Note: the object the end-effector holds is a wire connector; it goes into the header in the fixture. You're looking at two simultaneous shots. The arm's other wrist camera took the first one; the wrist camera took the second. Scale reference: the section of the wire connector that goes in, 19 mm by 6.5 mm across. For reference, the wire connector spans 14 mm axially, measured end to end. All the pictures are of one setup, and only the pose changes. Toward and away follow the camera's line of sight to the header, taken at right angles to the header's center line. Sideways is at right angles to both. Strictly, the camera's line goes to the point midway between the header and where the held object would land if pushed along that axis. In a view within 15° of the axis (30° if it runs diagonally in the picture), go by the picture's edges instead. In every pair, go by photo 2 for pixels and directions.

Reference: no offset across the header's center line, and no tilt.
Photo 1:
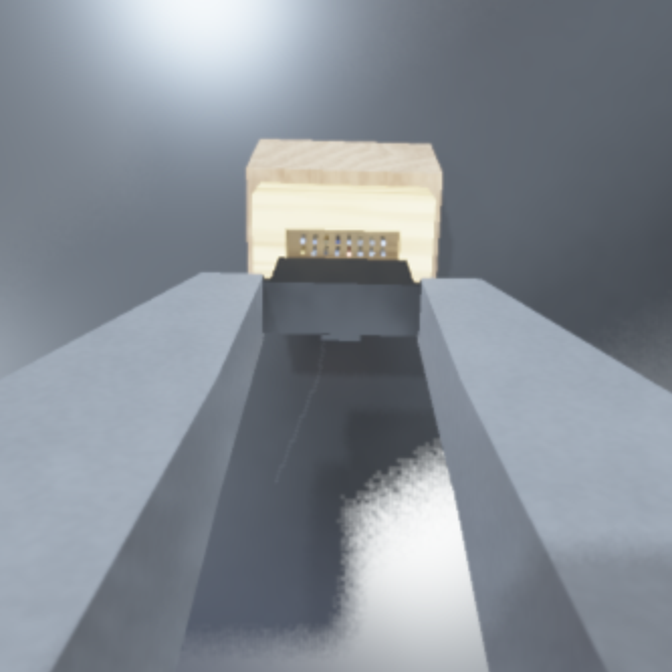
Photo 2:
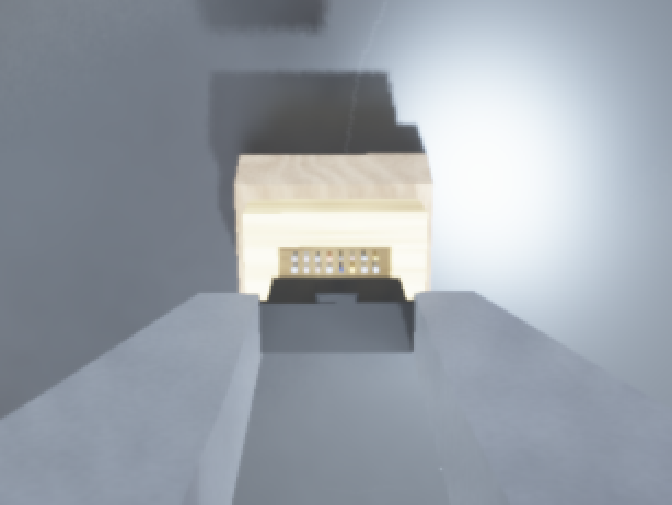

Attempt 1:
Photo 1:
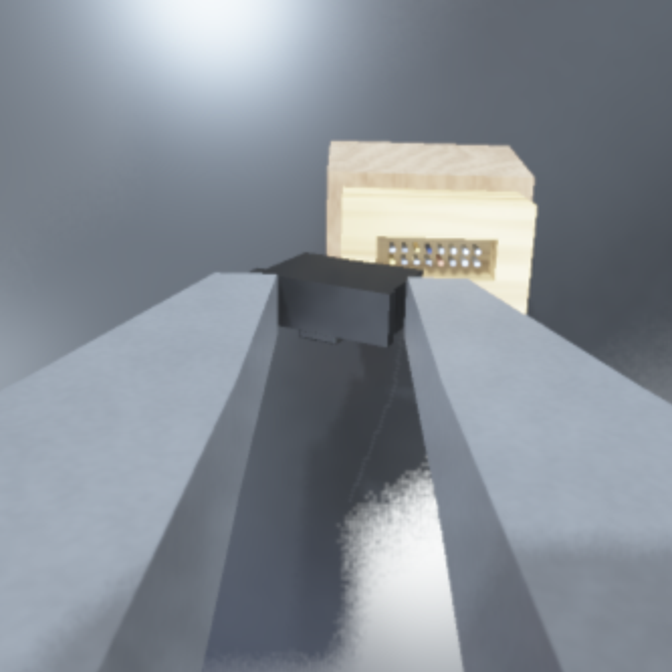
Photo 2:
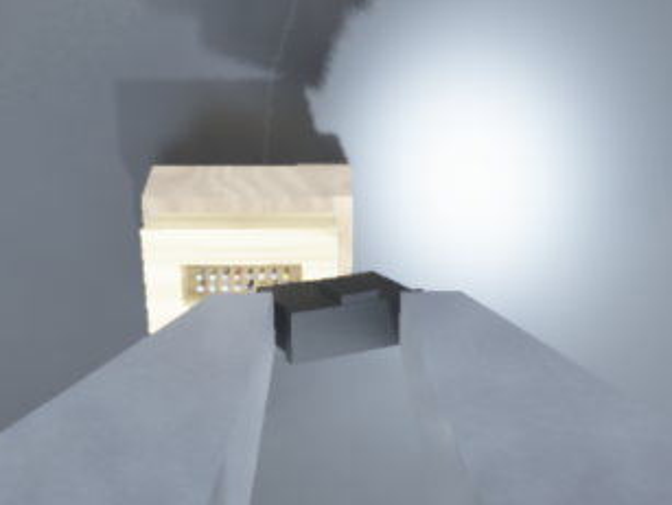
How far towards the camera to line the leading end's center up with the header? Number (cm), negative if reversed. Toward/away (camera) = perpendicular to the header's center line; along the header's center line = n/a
-0.36
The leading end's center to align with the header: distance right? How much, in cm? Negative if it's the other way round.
-1.16
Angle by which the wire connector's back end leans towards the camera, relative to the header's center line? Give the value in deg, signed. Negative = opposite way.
6
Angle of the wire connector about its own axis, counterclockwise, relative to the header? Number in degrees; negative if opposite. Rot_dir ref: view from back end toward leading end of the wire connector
0

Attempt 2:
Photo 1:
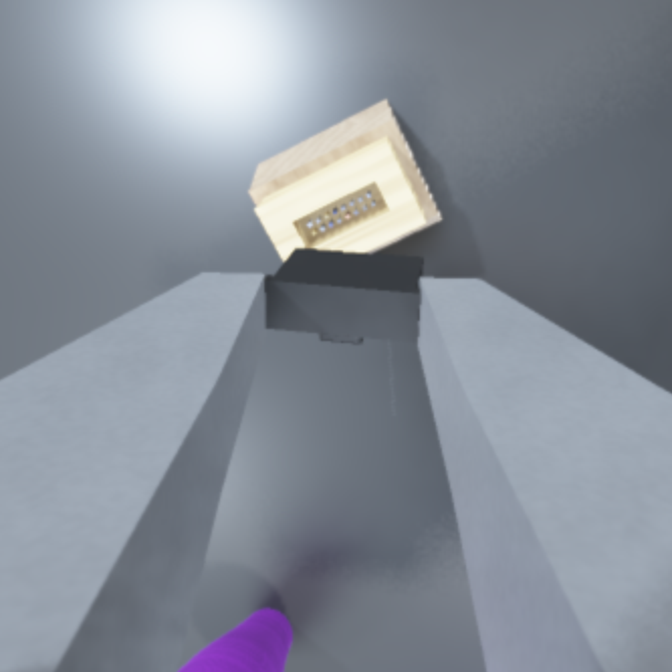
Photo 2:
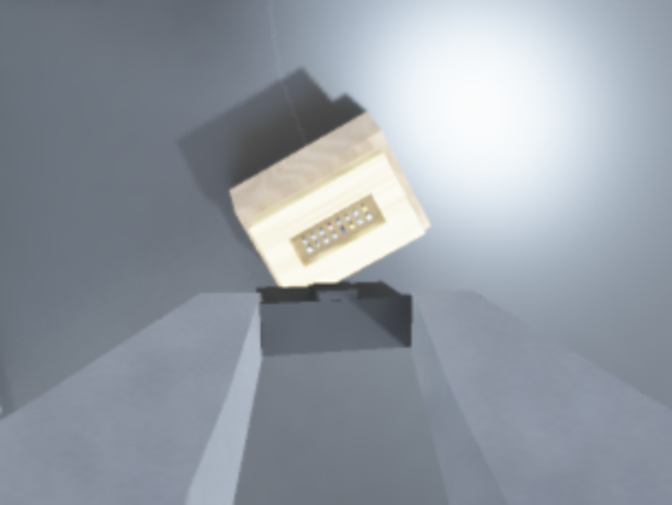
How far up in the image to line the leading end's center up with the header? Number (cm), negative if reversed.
0.24
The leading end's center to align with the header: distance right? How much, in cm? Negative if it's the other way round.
0.51
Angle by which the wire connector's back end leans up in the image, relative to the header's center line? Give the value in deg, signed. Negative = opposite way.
5
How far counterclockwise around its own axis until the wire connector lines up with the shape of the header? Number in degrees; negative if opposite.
28

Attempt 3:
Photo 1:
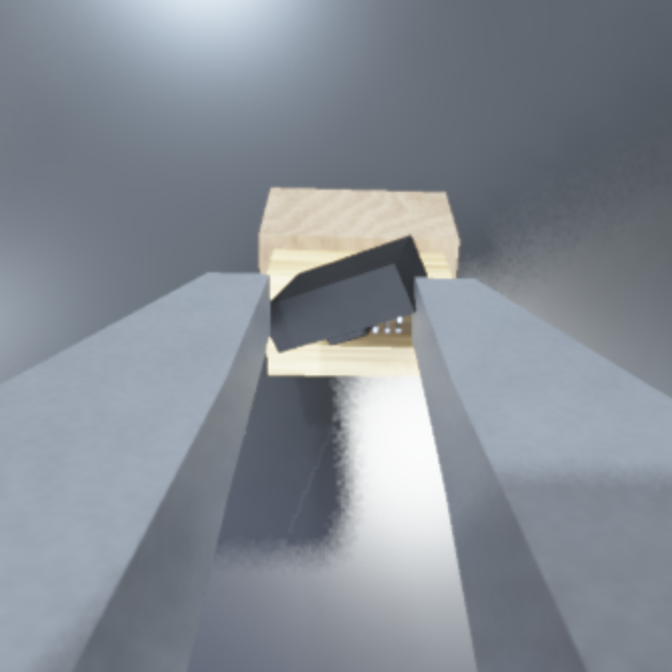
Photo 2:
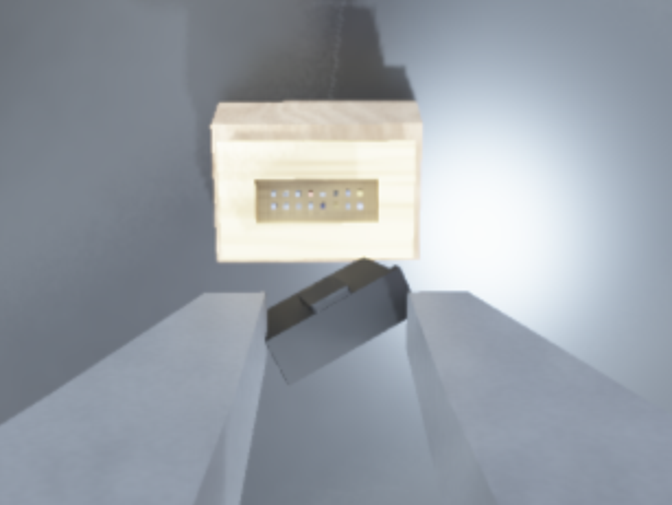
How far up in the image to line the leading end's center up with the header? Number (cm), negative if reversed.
1.42
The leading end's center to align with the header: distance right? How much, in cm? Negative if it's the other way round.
-0.02
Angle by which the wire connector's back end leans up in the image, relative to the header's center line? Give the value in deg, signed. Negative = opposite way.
1
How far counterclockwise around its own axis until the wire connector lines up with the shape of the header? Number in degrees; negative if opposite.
-25

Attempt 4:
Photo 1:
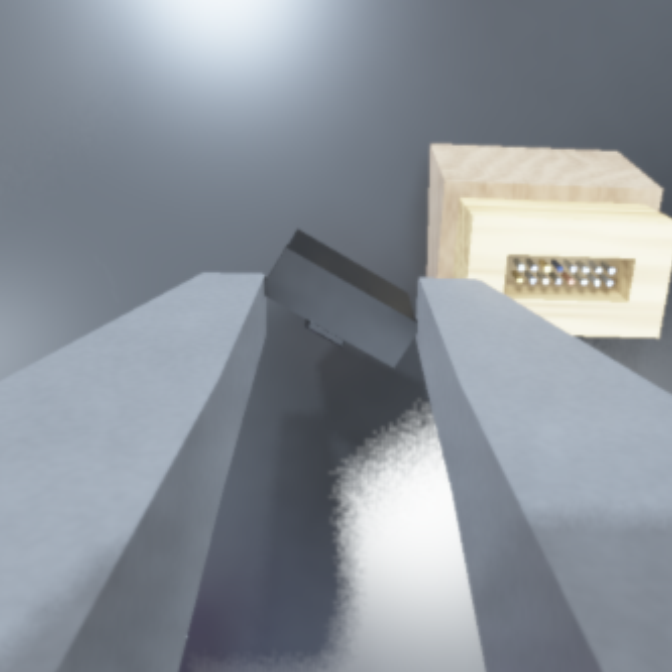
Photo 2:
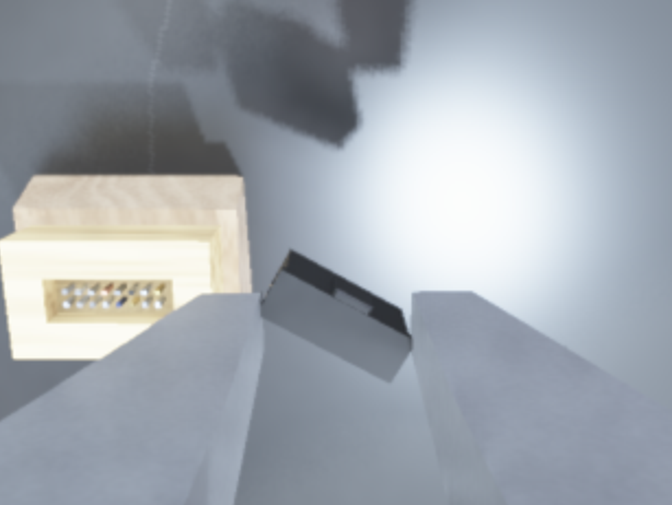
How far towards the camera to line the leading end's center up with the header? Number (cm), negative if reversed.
-1.66
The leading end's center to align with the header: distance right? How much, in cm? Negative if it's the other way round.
-2.99
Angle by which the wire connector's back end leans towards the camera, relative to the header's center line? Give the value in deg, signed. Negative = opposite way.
-1
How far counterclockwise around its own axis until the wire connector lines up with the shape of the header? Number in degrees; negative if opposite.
29
